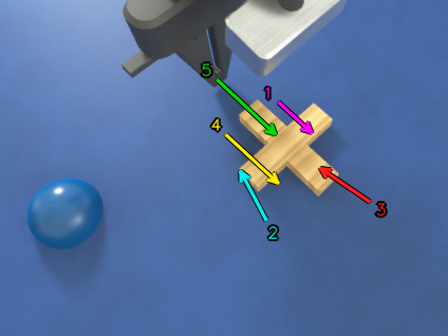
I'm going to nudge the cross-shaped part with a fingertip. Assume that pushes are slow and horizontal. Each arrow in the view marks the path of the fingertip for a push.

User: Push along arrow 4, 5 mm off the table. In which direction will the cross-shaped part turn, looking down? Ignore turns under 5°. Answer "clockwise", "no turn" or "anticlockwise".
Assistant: anticlockwise
